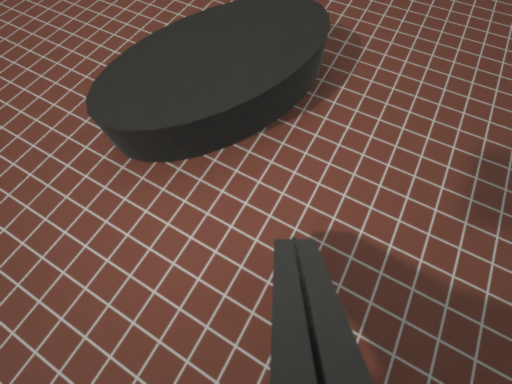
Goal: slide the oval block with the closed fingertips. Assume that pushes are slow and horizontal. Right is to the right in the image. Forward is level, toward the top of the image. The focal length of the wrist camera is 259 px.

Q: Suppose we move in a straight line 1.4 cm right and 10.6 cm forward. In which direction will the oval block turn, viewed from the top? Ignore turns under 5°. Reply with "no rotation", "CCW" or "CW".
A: CCW
